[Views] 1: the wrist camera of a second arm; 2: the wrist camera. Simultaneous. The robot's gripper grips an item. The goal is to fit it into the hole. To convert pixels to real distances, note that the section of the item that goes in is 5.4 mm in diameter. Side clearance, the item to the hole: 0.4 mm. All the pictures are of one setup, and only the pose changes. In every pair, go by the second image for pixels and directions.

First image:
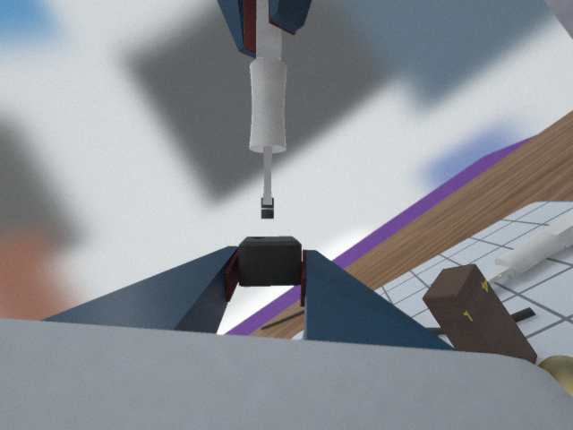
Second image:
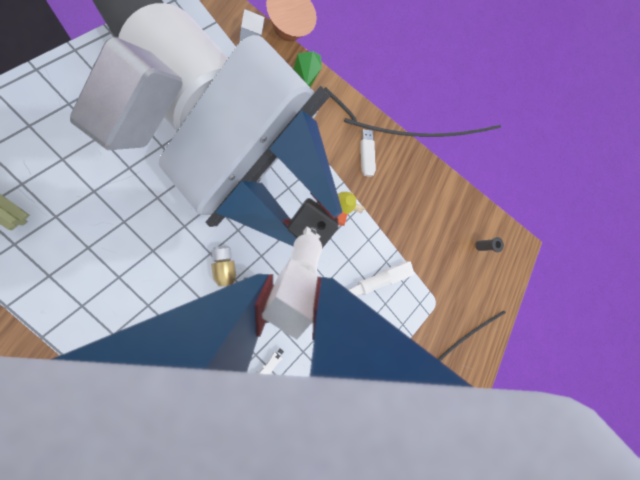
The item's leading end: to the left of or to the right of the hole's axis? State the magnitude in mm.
4.8 mm left
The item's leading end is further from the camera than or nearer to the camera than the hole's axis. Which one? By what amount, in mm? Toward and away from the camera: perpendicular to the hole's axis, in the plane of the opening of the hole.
1.9 mm further
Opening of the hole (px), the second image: (321, 225)
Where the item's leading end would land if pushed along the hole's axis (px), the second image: (313, 226)
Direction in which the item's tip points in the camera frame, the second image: [0.07, -0.34, 0.94]
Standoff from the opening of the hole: 8.2 mm

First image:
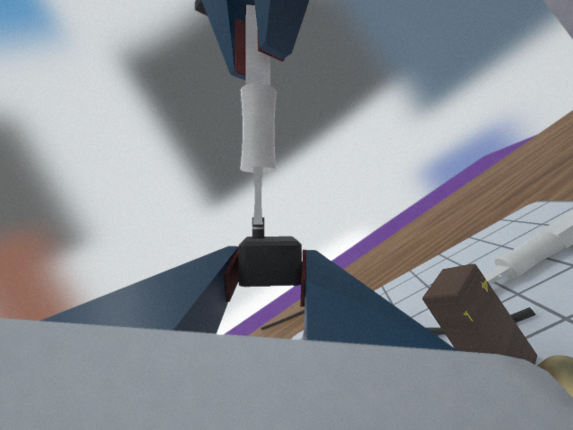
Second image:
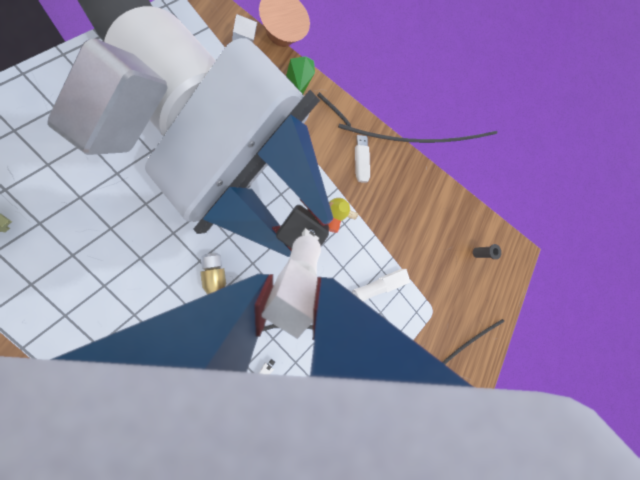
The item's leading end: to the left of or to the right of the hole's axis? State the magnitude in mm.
0.2 mm right
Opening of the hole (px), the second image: (311, 232)
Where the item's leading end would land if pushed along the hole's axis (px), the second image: (311, 232)
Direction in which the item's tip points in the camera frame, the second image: [0.06, -0.33, 0.94]
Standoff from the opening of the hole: 0.2 mm
